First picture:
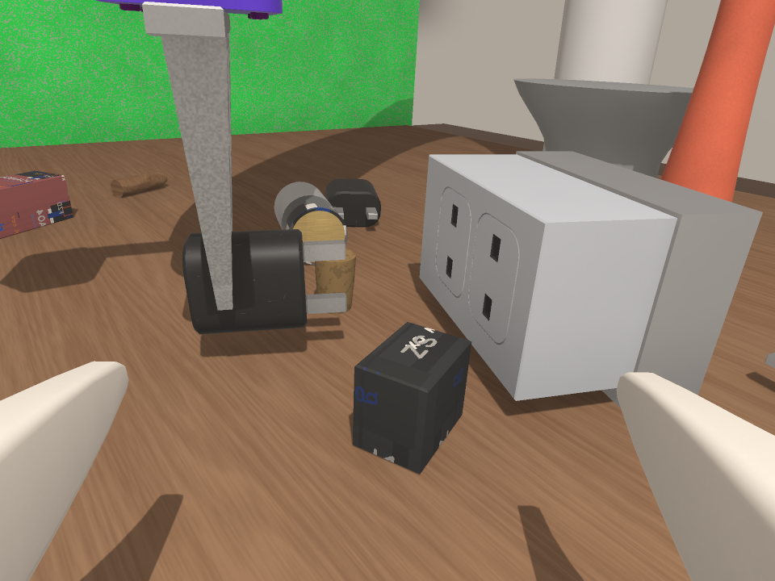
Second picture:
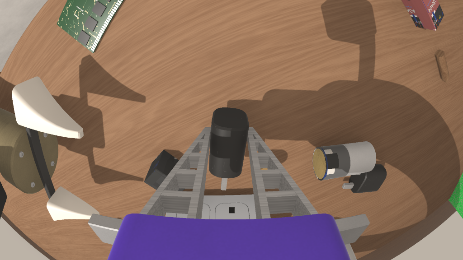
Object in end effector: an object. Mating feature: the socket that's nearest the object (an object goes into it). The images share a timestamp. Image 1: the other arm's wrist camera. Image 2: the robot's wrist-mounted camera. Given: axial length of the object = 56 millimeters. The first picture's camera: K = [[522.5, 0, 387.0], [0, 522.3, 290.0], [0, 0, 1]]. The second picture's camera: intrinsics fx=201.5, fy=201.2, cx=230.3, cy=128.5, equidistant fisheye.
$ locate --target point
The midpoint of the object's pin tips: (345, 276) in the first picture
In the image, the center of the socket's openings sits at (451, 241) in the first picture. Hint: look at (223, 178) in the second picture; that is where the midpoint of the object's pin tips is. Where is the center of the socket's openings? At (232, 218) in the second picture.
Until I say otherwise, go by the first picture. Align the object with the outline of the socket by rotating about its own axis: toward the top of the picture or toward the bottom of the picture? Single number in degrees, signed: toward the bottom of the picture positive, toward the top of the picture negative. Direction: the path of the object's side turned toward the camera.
-2
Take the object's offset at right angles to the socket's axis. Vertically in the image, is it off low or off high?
Low
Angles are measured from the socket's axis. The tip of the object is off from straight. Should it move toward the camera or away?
away
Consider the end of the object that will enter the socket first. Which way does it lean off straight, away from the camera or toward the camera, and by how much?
Toward the camera, 6°
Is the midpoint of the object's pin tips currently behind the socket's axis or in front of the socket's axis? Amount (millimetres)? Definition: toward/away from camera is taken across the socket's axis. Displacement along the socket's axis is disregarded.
3 mm in front
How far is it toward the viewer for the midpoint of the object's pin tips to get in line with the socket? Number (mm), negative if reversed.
-3
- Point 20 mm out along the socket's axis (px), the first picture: (404, 244)
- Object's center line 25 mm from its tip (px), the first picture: (278, 280)
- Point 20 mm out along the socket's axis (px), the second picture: (232, 206)
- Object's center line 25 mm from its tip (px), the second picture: (226, 153)
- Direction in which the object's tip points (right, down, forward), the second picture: [-0.10, 0.89, 0.45]
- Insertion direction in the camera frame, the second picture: [-0.01, 0.87, 0.49]
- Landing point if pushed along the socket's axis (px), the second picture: (224, 211)
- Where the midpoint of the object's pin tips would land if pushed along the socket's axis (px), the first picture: (456, 270)
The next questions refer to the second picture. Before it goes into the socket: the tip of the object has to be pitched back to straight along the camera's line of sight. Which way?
Away from the lens
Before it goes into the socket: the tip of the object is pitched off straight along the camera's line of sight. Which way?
Toward the lens
